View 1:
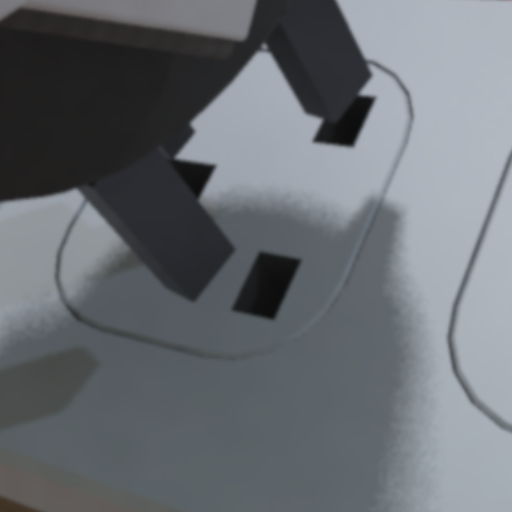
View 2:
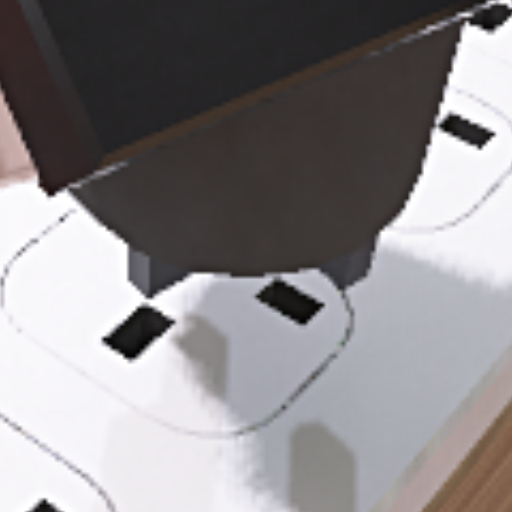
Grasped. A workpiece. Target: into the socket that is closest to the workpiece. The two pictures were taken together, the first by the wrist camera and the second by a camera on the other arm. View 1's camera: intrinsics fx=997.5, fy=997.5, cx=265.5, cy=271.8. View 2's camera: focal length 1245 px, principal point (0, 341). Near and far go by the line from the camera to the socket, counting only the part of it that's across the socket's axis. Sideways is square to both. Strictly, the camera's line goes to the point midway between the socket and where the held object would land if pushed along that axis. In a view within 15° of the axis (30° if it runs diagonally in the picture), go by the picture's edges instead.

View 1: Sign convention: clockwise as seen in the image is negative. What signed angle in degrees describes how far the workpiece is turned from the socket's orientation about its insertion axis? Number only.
-15
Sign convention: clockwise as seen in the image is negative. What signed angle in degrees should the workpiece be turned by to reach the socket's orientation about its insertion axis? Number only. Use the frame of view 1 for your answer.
15
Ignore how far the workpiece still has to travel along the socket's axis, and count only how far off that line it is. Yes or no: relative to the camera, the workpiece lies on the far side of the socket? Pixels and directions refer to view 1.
No
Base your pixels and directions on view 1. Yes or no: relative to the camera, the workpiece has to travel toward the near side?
No
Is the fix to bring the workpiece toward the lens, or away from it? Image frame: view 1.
Away from the lens, 4 mm.
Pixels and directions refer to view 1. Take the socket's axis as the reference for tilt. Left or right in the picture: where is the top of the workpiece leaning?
Left
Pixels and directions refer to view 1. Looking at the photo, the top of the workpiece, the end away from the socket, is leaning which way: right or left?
left
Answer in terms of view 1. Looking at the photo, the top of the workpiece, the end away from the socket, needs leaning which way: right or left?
right
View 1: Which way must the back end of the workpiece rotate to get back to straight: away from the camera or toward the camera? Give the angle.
Toward the camera, 5°
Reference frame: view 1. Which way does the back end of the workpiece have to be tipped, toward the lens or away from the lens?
Toward the lens
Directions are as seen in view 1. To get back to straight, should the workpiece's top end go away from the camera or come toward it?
Toward
